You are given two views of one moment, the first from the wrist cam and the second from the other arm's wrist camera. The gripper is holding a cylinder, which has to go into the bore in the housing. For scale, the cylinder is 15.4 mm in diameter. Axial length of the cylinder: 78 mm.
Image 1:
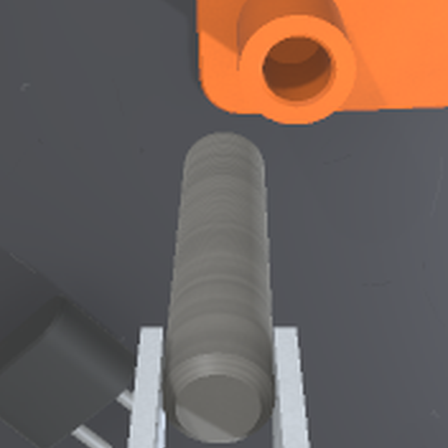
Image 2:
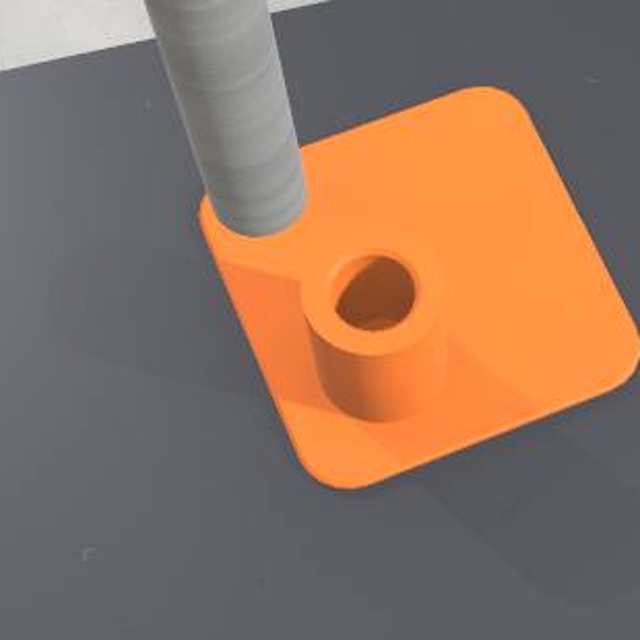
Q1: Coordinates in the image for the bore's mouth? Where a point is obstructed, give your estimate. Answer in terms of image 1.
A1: (297, 70)

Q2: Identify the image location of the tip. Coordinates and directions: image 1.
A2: (224, 164)

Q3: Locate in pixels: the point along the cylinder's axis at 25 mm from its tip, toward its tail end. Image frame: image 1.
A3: (222, 224)

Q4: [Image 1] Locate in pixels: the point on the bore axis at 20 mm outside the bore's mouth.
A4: (303, 103)

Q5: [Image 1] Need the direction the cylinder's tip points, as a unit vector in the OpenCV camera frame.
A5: [0.02, -0.28, 0.96]

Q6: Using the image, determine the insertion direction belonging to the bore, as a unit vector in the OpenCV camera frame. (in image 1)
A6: [0.00, -0.28, 0.96]

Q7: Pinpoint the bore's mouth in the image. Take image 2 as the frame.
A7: (372, 289)

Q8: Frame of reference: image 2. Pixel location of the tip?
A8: (260, 201)

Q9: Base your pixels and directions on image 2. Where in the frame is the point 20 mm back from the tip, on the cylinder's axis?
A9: (240, 126)

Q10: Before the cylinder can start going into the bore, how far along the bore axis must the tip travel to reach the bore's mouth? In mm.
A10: 44.3 mm

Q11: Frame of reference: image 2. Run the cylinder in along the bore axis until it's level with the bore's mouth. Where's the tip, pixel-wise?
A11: (292, 332)

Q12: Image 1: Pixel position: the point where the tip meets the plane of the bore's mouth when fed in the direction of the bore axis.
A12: (223, 82)

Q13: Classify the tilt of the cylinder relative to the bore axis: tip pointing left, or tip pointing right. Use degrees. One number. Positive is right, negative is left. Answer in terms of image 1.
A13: 1

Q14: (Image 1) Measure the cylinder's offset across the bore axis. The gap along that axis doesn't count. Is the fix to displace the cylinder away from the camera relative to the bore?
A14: No

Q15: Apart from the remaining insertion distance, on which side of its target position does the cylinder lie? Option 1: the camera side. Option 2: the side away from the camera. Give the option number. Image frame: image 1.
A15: 2

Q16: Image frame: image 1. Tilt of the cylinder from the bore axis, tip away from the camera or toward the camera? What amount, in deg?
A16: 0°
